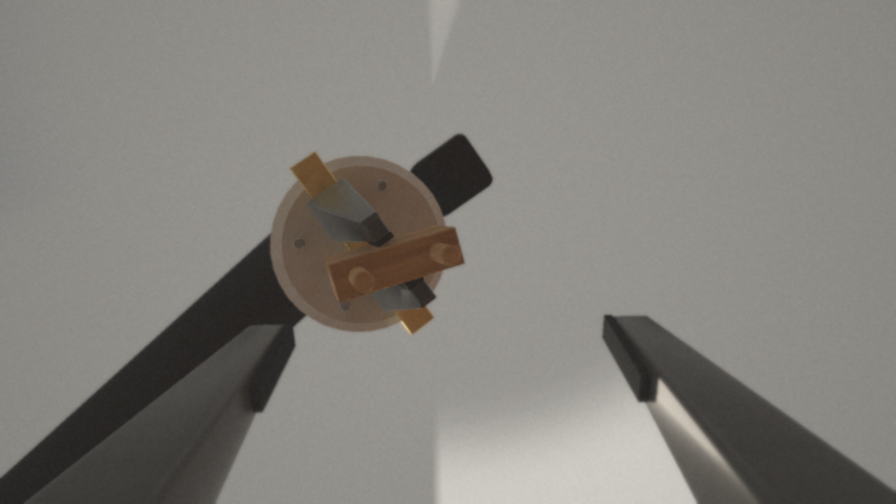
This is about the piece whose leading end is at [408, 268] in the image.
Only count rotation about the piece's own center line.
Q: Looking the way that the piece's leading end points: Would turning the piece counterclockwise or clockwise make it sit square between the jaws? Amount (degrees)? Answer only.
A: 20° clockwise

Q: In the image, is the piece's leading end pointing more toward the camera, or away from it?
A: toward
